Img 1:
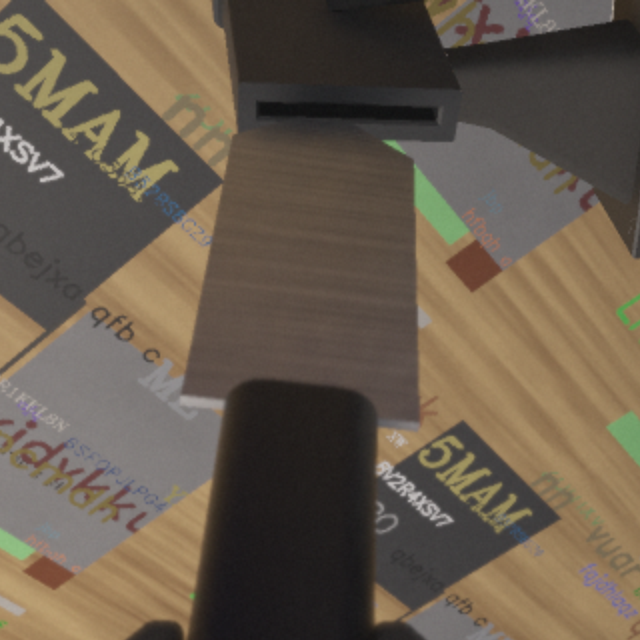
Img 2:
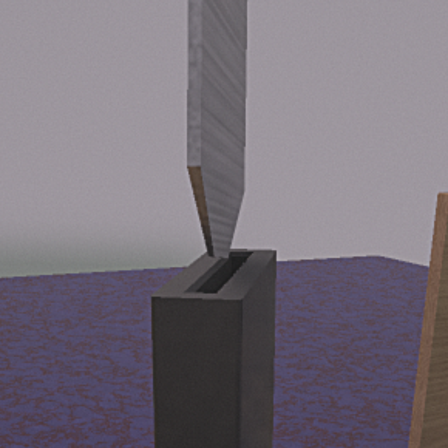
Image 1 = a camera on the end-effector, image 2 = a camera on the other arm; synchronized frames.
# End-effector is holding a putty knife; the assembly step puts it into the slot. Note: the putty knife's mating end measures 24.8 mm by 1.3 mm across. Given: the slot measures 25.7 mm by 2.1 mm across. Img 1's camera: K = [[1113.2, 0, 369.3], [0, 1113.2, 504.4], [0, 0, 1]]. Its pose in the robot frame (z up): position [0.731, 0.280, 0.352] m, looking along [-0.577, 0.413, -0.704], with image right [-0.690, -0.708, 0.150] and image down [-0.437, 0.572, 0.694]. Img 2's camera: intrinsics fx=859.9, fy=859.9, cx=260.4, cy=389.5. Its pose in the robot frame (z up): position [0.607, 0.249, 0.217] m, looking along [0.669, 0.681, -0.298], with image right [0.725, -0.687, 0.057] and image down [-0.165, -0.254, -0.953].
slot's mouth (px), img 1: [350, 113]
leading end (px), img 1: [326, 122]
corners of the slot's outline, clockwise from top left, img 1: [259, 103], [439, 108], [437, 122], [259, 117]
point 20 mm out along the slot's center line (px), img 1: [370, 188]
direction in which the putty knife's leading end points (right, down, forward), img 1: [0.02, -0.73, 0.68]
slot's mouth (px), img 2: [223, 269]
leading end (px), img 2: [218, 257]
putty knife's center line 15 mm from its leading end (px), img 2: [220, 112]
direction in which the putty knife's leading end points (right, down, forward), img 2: [-0.02, 0.99, 0.14]
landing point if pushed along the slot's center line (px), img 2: [218, 264]
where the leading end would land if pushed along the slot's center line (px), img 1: [325, 119]
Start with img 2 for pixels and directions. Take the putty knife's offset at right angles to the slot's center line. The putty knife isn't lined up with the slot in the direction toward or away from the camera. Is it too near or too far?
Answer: Too far
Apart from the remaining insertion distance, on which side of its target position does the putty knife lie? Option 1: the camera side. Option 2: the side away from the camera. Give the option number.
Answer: 2
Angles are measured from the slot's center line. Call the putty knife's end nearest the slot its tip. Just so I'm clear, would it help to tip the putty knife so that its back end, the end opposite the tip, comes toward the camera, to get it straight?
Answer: Yes
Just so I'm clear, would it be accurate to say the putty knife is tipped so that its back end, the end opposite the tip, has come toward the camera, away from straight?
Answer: No
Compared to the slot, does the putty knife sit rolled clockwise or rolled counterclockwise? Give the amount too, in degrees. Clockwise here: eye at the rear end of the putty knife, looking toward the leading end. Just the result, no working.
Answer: clockwise, 2°
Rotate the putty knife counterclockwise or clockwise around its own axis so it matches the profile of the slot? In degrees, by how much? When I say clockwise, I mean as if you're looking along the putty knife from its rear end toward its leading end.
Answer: counterclockwise, 2°
